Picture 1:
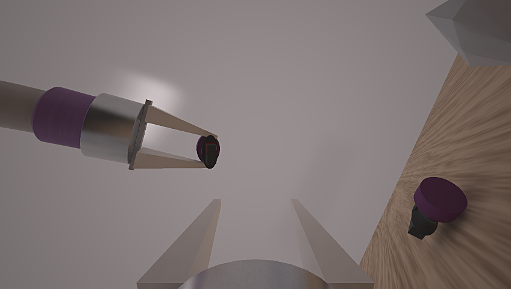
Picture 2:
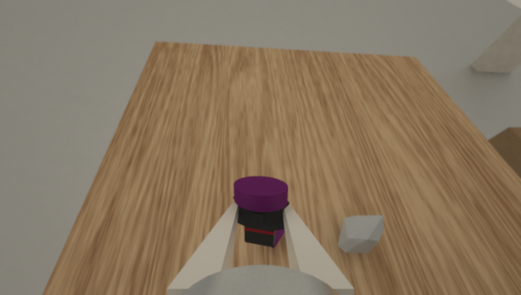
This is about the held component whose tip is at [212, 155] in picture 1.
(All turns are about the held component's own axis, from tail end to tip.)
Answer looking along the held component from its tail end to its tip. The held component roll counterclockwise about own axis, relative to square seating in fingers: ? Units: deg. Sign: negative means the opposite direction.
-14
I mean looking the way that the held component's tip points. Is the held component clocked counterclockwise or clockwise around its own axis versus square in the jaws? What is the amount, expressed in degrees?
14° clockwise
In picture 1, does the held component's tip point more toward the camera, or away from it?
Toward
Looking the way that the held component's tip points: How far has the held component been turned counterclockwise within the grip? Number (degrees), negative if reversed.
-14
